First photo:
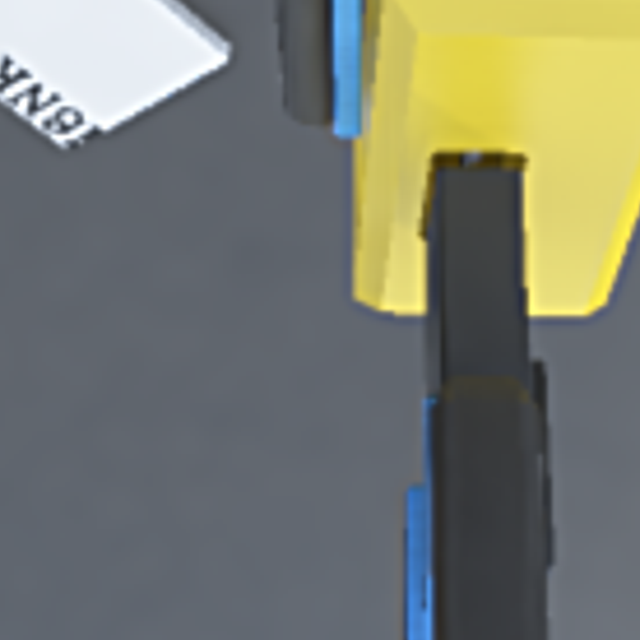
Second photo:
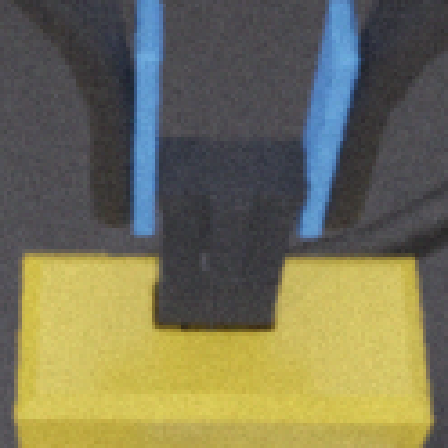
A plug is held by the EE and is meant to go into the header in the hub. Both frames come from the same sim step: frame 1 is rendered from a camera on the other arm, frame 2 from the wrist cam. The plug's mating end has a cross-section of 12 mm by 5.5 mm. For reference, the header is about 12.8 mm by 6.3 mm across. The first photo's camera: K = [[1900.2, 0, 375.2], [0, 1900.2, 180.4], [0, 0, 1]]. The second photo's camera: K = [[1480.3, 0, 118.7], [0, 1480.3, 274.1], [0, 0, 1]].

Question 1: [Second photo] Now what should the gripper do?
It's lined up and straight, so push it straight in.
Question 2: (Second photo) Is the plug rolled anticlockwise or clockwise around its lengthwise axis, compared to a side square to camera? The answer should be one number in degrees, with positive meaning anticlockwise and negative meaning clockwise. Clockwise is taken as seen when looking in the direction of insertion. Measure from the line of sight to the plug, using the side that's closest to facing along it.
+7
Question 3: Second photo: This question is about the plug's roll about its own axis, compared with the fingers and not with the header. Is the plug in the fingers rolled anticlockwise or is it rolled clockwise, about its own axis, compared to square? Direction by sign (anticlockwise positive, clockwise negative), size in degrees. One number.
0
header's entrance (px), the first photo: (471,198)
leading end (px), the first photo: (471,209)
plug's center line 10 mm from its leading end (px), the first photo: (475,348)
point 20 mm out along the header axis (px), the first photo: (478,486)
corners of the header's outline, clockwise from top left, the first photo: (431,149), (530,152), (507,243), (417,241)
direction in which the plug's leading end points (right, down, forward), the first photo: [0.00, -0.88, 0.48]
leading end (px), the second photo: (214,301)
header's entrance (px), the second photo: (214,304)
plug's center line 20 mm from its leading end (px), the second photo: (227,196)
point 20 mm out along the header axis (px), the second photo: (226,201)
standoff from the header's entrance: 0.8 mm
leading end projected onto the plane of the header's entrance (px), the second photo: (214,304)
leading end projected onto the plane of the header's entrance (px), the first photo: (471,198)
